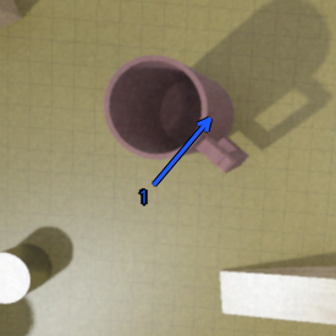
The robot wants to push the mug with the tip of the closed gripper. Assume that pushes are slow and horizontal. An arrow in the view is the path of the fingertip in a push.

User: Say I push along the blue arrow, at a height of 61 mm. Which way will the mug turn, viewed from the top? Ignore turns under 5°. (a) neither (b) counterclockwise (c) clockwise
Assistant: b
